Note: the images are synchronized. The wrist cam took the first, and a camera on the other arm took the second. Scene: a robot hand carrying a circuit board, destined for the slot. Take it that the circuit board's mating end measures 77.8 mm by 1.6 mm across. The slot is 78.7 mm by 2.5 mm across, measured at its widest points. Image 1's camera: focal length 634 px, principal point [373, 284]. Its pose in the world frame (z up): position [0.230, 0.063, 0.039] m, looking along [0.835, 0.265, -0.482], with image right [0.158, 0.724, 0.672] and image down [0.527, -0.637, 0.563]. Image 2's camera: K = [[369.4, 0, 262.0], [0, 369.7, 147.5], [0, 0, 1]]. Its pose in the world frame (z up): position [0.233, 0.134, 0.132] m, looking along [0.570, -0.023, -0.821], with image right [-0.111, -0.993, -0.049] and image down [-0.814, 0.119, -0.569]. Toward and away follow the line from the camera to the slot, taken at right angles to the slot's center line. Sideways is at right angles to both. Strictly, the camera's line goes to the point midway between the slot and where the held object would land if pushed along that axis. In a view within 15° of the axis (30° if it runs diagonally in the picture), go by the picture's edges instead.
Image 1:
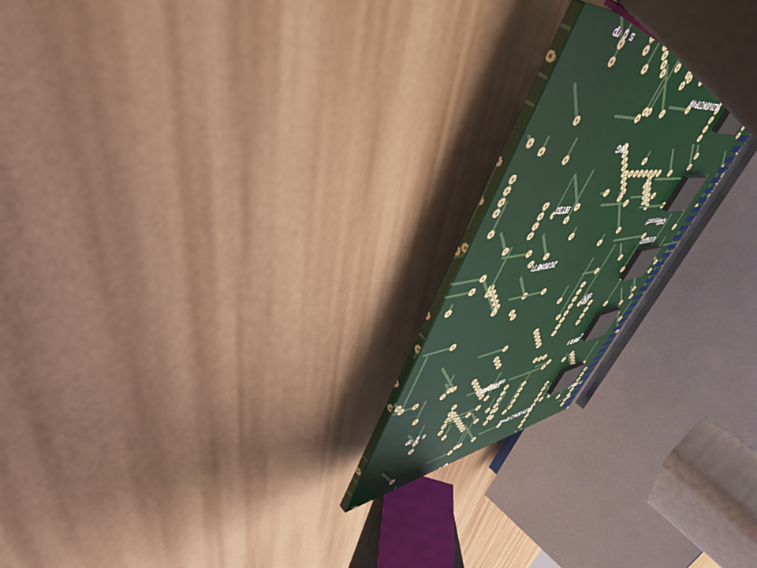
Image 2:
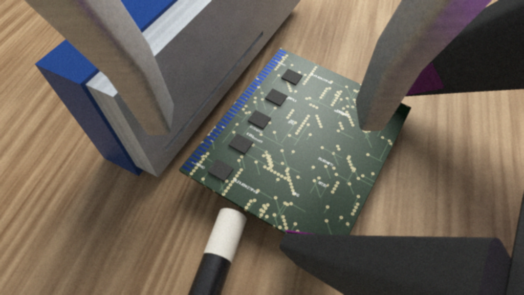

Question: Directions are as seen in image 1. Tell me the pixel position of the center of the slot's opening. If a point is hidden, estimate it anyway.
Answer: [664, 276]
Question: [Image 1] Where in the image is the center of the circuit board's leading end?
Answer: [659, 264]
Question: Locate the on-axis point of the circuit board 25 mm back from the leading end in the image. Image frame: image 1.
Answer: [594, 279]
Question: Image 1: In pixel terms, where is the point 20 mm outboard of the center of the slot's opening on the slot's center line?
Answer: [627, 298]
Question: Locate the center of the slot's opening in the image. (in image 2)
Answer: [220, 84]
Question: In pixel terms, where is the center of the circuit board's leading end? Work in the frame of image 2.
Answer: [235, 102]
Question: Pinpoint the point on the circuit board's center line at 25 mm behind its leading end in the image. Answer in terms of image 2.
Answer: [286, 128]
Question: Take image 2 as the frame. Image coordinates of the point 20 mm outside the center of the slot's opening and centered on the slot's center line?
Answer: [259, 99]
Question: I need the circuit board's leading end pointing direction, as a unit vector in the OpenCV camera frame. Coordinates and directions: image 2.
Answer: [-0.86, -0.46, 0.24]
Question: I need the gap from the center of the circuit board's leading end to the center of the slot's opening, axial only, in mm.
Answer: 12
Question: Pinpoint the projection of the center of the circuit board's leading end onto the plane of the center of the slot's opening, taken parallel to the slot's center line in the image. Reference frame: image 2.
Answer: [212, 93]
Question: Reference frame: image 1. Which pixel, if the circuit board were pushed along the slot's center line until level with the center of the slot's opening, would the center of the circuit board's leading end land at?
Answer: [679, 253]
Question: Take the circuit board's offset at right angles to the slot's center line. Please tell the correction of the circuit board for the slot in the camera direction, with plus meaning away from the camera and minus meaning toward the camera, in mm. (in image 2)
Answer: +3 mm
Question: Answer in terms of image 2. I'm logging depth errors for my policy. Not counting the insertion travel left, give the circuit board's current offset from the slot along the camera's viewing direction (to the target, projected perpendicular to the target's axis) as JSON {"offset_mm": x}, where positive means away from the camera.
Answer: {"offset_mm": -3}
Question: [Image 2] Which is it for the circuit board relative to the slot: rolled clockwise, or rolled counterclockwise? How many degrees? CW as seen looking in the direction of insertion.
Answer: 0°
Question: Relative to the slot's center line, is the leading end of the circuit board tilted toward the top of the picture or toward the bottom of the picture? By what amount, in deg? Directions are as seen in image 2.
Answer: 5° up
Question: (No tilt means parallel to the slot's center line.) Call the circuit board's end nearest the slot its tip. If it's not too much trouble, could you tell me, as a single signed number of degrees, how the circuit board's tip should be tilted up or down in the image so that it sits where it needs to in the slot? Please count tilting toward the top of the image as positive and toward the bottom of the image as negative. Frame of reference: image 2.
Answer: -5°
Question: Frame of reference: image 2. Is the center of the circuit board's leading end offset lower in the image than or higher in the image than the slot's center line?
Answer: lower
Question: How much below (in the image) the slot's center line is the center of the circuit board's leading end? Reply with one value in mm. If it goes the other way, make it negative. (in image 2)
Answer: 5
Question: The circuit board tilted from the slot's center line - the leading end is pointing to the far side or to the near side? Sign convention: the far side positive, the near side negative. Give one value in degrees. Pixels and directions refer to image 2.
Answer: -4
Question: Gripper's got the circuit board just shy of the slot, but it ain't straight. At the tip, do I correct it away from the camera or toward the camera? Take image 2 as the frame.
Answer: Away
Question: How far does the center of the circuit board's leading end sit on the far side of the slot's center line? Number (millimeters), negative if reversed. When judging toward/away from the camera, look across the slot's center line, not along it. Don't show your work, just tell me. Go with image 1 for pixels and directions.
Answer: -5
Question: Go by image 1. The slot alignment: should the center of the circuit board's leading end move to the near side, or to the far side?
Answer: far side
